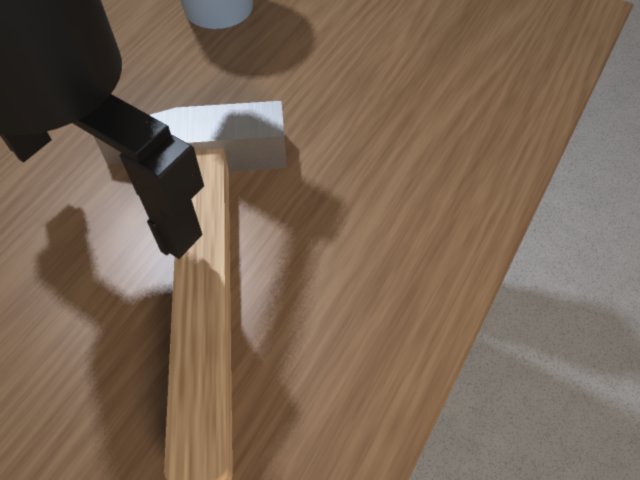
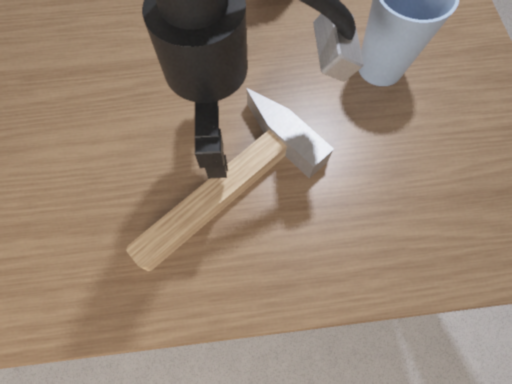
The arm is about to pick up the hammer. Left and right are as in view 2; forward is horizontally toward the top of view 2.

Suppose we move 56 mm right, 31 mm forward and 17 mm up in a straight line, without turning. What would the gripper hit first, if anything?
Nothing
